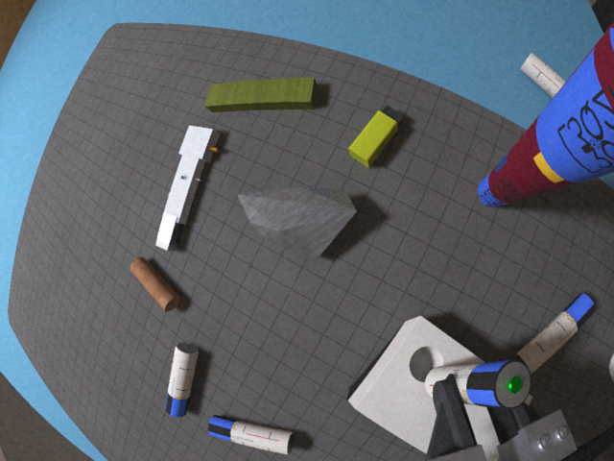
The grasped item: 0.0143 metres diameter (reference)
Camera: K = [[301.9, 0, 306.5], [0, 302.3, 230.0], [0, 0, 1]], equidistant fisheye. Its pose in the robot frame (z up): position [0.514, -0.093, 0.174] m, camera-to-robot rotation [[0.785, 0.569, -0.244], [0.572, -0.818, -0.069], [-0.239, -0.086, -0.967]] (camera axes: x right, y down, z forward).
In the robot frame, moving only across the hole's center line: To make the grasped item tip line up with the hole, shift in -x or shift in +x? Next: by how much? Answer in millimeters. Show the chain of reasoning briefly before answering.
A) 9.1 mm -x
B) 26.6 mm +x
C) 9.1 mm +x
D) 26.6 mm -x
Move down in the image ≈ -7.0 mm, along [0.41, -0.84, 0.34]
Move away from the camera ≈ -6.9 mm, along [0.91, 0.38, -0.16]
x: -7.0 × 0.41 + -6.9 × 0.91 = -9.1 mm
Answer: A
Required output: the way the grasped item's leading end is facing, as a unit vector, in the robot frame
[0.01, -0.42, -0.91]
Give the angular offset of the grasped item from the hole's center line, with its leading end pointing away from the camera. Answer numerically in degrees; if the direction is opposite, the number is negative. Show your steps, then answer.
Leading end at [440, 382]
50 mm back along its center line: [513, 384]
If it were straight, that would be at [511, 392]
The difference has a component of 1.5 px away from the camera
At about 2.66 px/mm, that's 1.5 / 2.66 = 0.6 mm
Its tail end leans asin(0.6 / 50) = 1° that way, so its leading end points towards the camera
Answer: -1
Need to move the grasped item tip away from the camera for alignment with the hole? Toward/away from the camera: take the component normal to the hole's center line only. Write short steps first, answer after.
Leading end at [440, 382], hole at [426, 364]
Gap along the axis ≈ 2.2 mm
Pushed straight in, it lands at [437, 382]
Its miss has a component of 14.5 px away from the camera
Scale that way ≈ 2.1 px/mm
Offset = 14.5 / 2.1 = 6.9 mm
Answer: No
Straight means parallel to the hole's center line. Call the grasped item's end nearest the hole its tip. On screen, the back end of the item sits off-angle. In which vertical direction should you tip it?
Down
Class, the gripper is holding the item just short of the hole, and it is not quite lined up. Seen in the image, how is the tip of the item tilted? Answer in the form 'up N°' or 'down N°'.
down 3°
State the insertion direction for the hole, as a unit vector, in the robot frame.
[0.00, -0.38, -0.93]
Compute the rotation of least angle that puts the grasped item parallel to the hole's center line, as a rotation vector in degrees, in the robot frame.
[3, 0, 0]
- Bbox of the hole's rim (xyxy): [409, 346, 443, 382]
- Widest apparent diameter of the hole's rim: 37 px
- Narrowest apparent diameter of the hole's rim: 33 px
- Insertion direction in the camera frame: [0.01, 0.39, 0.92]
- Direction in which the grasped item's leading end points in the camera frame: [-0.02, 0.43, 0.90]
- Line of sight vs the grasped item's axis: 26°
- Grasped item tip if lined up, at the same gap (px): [428, 364]
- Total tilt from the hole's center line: 3°
